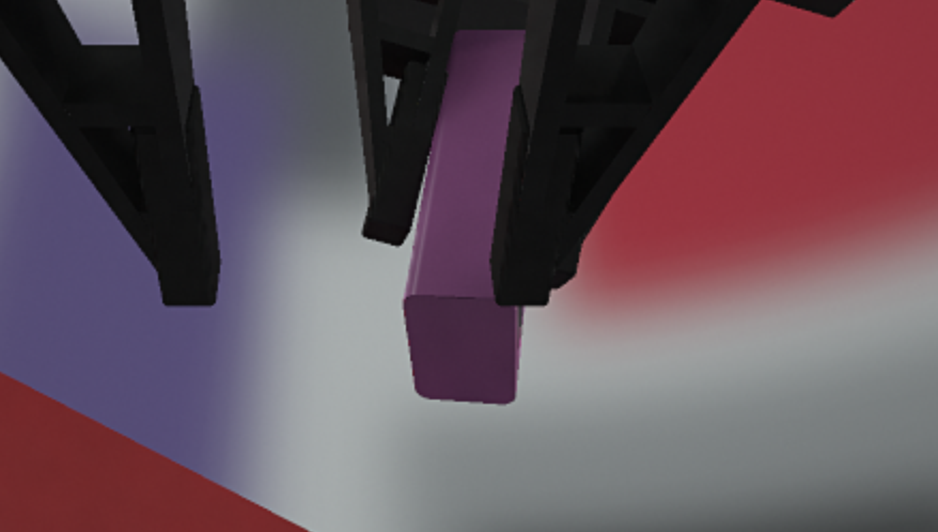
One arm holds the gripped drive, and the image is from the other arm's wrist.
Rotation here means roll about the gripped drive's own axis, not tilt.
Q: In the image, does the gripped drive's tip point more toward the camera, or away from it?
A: toward
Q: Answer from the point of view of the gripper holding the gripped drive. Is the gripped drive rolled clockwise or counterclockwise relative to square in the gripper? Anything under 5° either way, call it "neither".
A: clockwise
